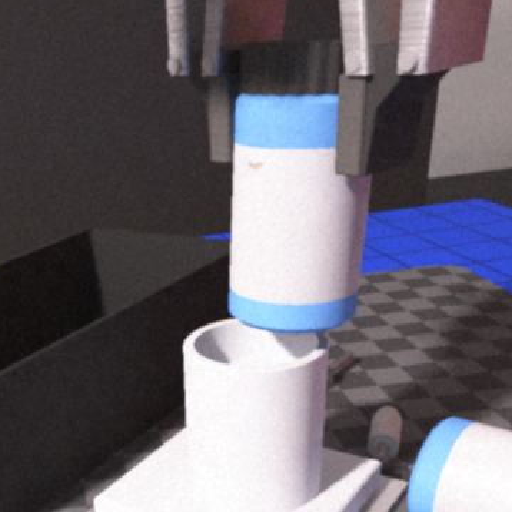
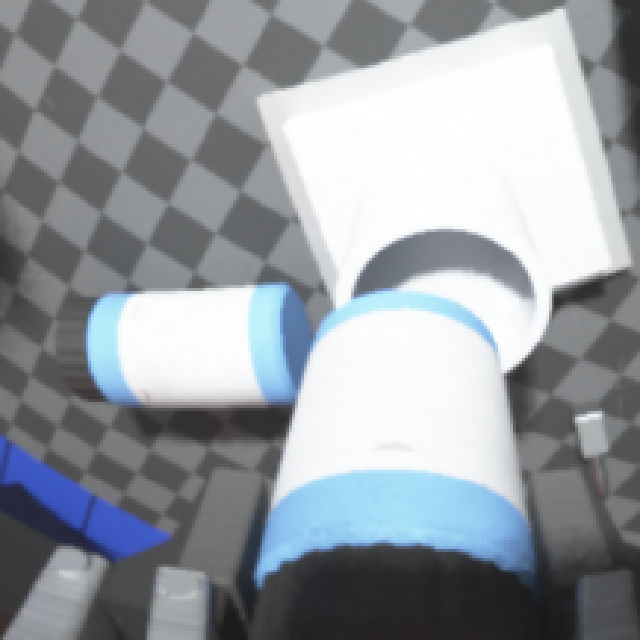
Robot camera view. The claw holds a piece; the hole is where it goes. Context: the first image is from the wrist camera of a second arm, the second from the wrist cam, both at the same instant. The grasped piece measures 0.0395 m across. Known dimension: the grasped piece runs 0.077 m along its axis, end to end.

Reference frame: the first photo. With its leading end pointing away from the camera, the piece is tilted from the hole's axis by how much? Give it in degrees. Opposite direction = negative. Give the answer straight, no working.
-1.3

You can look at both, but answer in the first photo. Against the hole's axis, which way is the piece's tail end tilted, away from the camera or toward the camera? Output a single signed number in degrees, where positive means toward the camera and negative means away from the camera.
-1.3

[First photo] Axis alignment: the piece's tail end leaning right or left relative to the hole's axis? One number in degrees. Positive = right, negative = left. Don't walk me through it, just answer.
2.0

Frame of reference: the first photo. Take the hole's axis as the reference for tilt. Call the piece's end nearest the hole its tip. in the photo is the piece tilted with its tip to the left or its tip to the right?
left
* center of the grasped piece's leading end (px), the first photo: (291, 314)
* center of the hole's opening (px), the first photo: (255, 341)
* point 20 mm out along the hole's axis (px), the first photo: (255, 282)
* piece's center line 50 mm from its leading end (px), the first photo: (303, 147)
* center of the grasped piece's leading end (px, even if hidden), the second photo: (405, 360)
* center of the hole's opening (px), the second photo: (443, 309)
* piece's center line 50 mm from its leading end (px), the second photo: (399, 538)
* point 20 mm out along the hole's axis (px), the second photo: (447, 359)
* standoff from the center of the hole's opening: 9.0 mm
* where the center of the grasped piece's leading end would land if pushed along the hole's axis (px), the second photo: (406, 337)
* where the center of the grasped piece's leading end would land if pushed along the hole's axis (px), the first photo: (290, 341)
